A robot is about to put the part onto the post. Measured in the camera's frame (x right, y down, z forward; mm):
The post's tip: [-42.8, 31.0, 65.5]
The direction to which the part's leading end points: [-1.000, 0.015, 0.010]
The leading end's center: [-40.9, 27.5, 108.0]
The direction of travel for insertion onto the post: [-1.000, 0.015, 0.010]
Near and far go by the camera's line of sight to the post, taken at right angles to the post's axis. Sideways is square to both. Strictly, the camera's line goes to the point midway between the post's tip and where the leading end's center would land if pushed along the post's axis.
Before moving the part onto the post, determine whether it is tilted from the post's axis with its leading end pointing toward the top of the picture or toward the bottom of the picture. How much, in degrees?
0.0°

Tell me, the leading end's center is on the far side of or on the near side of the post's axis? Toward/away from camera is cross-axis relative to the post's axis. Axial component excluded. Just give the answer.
far side

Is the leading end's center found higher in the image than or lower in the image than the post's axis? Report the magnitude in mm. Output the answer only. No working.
16.7 mm higher
